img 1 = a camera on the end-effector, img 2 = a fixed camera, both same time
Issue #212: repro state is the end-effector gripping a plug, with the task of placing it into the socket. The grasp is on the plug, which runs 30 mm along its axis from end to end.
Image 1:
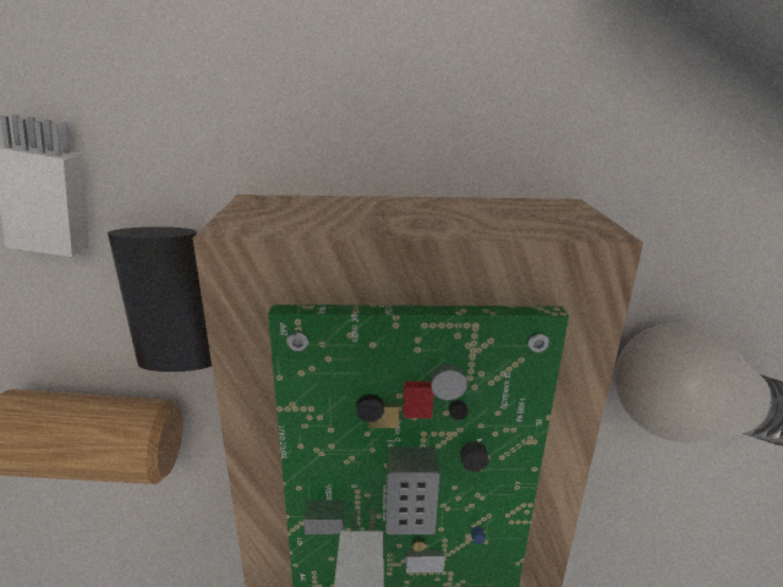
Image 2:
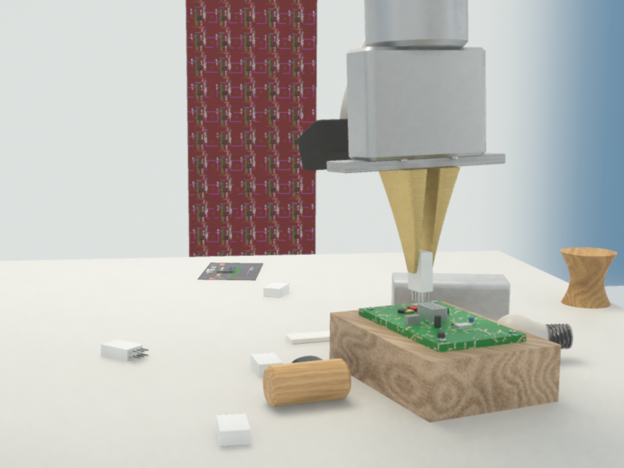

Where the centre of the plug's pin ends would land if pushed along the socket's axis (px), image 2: [420, 308]
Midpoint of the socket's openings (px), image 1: [412, 504]
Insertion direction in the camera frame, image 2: [-0.01, 0.99, 0.15]
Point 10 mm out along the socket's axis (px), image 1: [415, 545]
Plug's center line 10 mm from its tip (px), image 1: [361, 574]
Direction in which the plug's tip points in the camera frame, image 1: [0.00, -0.39, 0.92]
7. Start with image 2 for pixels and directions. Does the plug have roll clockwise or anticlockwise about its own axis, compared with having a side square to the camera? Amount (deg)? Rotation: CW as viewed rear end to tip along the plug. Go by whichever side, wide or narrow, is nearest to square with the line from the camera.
Anticlockwise, 32 degrees
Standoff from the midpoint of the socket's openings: 4.1 mm
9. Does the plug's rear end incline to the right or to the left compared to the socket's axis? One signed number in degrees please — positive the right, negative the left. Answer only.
-2
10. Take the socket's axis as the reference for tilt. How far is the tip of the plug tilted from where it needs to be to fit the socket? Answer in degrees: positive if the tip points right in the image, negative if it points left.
+2°
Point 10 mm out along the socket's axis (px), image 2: [432, 289]
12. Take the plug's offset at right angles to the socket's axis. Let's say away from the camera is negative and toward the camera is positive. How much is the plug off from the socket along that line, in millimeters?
+7.7 mm
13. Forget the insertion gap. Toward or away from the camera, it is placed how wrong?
Too much toward the camera
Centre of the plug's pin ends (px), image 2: [420, 301]
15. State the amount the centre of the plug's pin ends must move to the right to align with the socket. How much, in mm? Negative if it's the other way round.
7.0
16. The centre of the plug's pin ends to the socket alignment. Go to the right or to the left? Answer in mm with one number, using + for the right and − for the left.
7.0
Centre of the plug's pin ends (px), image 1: [364, 530]
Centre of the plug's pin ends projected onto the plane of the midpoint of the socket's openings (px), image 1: [364, 514]
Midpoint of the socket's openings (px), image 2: [432, 305]
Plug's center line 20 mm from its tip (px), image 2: [420, 268]
